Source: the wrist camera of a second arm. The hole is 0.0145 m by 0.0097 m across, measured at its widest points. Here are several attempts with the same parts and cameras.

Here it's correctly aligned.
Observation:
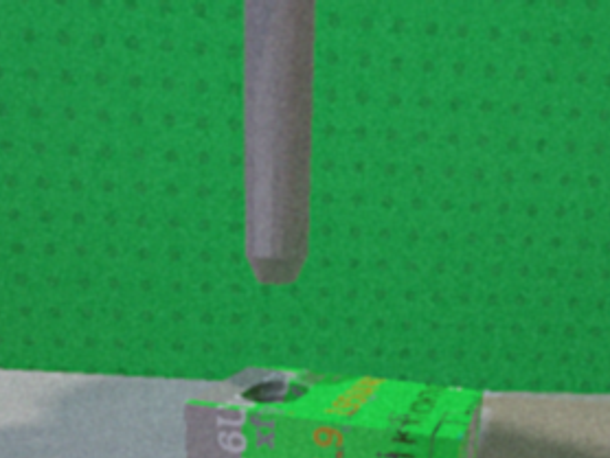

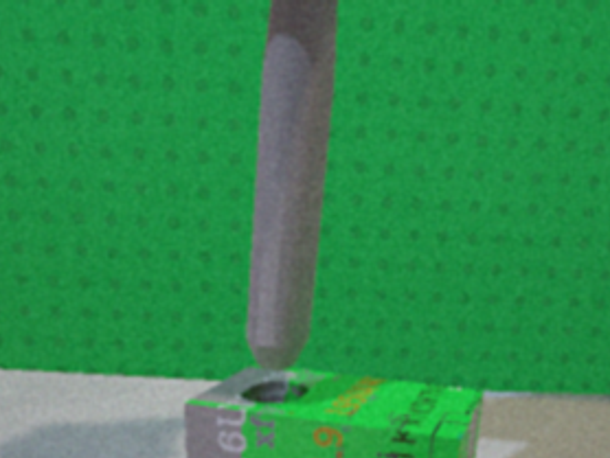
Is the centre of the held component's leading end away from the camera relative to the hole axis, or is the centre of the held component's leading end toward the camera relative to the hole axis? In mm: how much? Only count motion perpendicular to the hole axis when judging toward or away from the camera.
Toward, 5.8 mm
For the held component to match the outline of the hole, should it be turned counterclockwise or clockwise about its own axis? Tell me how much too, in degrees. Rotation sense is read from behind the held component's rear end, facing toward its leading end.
0.0 deg
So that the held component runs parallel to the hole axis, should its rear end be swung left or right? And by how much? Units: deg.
Left, 3.7 deg
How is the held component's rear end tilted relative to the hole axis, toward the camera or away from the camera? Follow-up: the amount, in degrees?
Toward, 2.6 deg
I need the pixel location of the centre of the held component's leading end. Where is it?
(276, 363)
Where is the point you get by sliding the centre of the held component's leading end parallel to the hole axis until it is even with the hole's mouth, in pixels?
(276, 401)
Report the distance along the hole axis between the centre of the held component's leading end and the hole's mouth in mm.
6.1 mm

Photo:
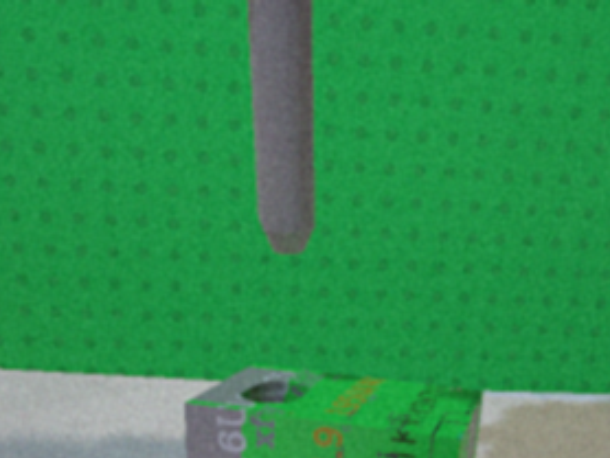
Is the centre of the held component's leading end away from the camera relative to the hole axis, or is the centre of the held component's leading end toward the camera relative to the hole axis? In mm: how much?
Away, 2.5 mm
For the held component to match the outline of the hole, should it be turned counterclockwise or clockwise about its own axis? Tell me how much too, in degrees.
Clockwise, 28.0 deg
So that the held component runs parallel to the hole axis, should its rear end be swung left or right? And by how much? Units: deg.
Right, 3.0 deg
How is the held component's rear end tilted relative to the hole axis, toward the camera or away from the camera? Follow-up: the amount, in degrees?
Toward, 10.9 deg
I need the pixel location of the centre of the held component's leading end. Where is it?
(287, 247)
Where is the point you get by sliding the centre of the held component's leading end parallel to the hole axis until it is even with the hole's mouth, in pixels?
(284, 388)
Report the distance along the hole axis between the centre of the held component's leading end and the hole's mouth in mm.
22.6 mm

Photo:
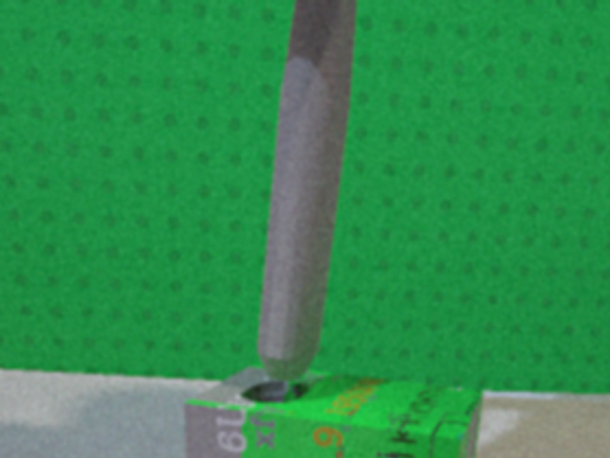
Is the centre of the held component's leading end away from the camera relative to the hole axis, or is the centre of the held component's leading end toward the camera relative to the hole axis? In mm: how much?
Toward, 2.6 mm
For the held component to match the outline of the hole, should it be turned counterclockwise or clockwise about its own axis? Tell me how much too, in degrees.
Counterclockwise, 2.1 deg
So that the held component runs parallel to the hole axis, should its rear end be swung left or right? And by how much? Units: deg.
Left, 5.0 deg
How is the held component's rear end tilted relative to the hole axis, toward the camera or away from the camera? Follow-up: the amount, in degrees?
Toward, 2.5 deg
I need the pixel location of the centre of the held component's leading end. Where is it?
(285, 374)
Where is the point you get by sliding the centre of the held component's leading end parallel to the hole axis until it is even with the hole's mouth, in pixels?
(285, 396)
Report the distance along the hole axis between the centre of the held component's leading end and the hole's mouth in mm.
3.6 mm
